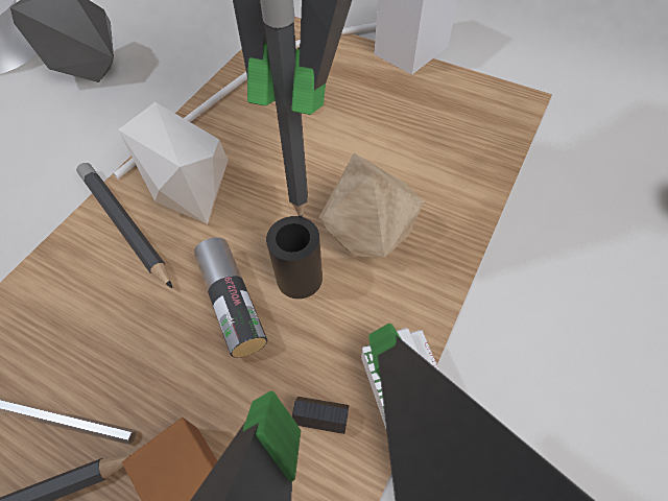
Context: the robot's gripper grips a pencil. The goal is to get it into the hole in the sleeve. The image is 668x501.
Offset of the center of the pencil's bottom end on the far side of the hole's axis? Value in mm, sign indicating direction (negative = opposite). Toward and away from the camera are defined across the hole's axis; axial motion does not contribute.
11.9
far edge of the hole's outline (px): (290, 223)
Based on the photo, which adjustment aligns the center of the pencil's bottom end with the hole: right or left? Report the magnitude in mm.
5.7 mm left
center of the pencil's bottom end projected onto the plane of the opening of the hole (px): (300, 218)
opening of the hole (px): (292, 237)
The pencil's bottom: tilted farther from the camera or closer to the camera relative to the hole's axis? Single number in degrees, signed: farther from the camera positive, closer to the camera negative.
1
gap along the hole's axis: 0.2 mm
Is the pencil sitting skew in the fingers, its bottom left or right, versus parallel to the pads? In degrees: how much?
1° left
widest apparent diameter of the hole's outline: 35 px
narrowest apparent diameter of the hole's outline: 28 px
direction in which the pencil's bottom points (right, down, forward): [0.00, 0.52, 0.85]
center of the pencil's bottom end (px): (300, 217)
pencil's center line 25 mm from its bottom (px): (297, 188)
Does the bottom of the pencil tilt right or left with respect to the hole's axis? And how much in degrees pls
1° left
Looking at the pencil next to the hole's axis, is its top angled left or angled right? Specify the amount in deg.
1° right
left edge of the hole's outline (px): (275, 240)
